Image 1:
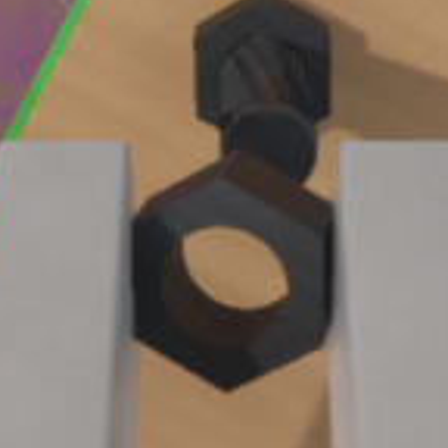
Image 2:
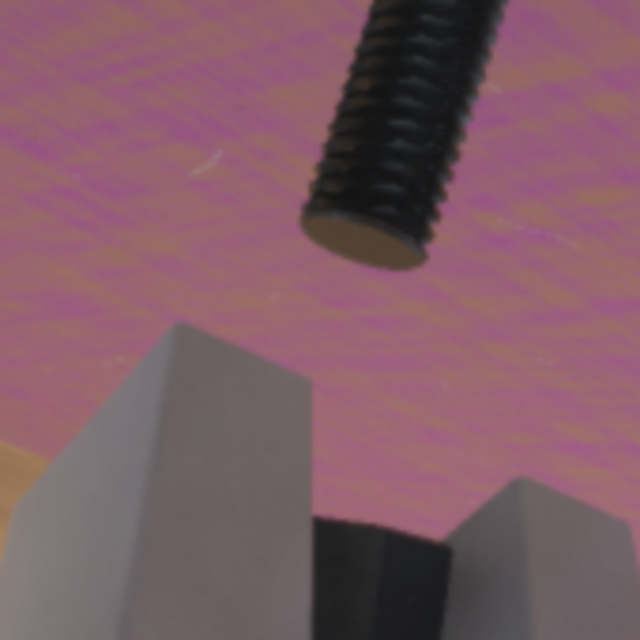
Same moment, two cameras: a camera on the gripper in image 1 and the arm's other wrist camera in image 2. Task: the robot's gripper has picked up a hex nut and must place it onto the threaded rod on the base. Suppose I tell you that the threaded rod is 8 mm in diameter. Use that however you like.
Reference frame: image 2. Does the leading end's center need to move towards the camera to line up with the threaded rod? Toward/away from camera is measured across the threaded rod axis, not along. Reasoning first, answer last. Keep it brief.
Image 2: leading end at (322, 526), threaded rod at (360, 244)
Image 1: leading end at (242, 251), threaded rod at (269, 153)
Let g be the gap along the axis, d the offset away from image 2's camera, and s the offset to the right in image 2
s ≈ 2.8 mm
In image 2 it looks 15.4 mm out along the axis: 0.95 g + 0.3 d = 15.4
In image 1 it looks 6.5 mm out along the axis: 0.28 g - 0.9 d + 0.34 s = 6.5
Solving: g = 16.5 mm, d = -1.0 mm
Answer: No
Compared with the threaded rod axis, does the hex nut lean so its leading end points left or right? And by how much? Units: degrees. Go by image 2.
Left, 10°
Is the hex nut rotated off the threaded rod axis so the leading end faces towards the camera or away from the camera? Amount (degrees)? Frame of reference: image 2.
Towards, 4°
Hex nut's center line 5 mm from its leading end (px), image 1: (229, 278)
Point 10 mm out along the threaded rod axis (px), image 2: (308, 406)
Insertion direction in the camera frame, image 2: [0.30, -0.94, 0.17]
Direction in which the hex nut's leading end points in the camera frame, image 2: [0.14, -0.99, 0.09]
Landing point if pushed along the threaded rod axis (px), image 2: (409, 255)
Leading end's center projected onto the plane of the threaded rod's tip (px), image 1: (241, 179)
